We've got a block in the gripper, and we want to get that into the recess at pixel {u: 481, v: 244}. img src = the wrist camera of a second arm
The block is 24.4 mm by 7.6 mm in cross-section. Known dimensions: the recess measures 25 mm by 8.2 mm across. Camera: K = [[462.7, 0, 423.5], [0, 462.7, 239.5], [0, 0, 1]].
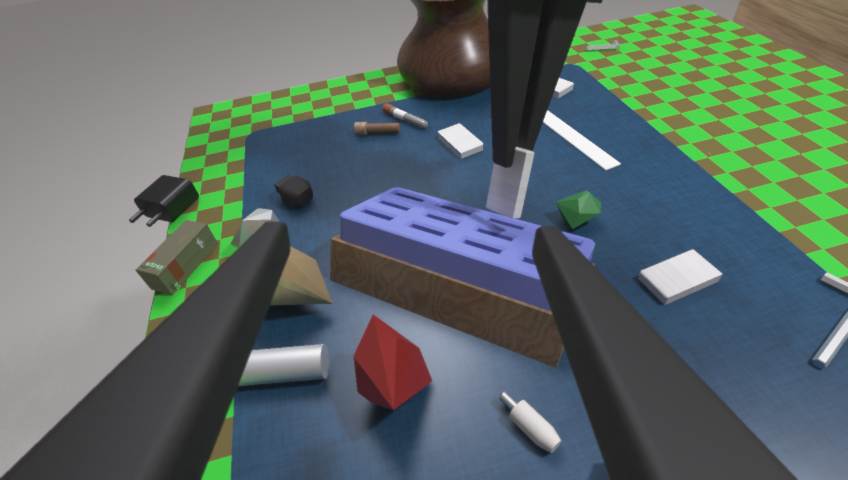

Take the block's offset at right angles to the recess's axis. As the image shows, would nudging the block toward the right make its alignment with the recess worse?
Yes
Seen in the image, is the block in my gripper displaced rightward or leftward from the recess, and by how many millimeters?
Rightward, 9.8 mm
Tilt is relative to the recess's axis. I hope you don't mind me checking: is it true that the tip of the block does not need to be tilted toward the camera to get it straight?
Yes
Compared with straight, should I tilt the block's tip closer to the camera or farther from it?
Farther from the camera.
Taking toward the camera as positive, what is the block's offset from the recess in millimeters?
-28.4 mm
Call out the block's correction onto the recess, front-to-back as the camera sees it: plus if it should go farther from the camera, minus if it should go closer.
-28.4 mm
